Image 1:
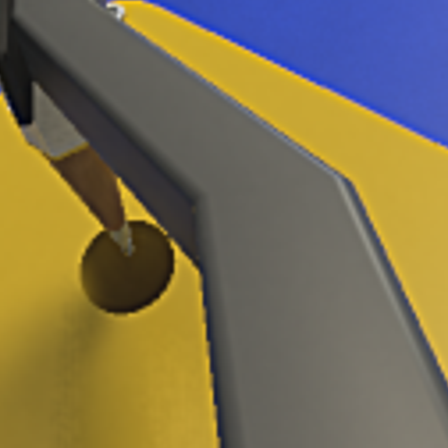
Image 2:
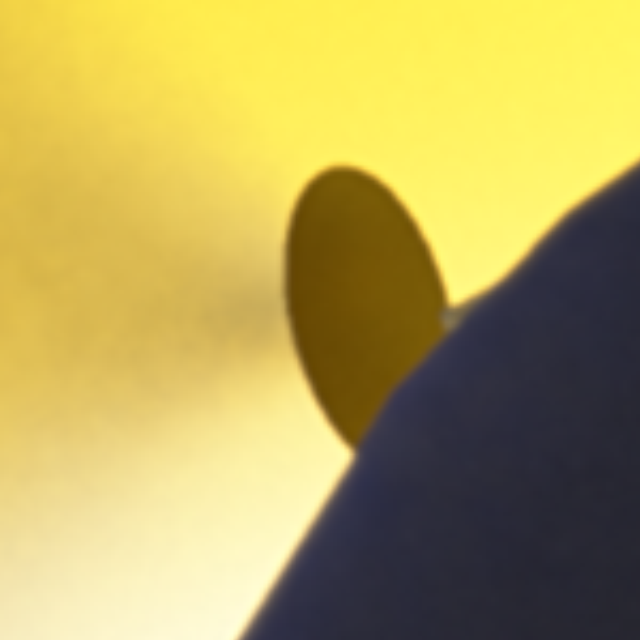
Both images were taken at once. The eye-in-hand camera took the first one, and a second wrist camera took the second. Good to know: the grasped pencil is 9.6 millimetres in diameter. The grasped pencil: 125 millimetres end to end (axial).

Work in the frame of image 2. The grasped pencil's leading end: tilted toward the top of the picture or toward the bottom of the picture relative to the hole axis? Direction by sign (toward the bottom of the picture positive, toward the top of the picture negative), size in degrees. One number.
5
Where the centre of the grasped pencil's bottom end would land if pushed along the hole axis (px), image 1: [134, 262]
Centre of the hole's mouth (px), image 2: [375, 319]
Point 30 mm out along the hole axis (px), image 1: [54, 103]
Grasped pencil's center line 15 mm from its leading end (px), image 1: [87, 166]
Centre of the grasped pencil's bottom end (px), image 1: [129, 250]
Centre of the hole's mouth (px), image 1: [126, 265]
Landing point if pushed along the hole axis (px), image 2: [388, 337]
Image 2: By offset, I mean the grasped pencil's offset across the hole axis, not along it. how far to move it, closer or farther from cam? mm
closer, 0.6 mm
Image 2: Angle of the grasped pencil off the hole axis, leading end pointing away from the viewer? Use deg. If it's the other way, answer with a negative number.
-2
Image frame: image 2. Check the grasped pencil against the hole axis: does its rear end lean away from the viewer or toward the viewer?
Away
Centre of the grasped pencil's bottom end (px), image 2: [449, 321]
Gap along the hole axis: 2.4 mm
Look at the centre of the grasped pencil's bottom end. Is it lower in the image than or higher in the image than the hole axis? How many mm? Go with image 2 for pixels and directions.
Lower, 0.8 mm
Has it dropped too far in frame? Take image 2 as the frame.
Yes
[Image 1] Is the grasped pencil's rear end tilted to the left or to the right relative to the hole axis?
Left
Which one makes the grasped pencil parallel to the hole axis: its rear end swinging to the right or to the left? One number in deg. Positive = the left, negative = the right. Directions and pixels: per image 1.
-2
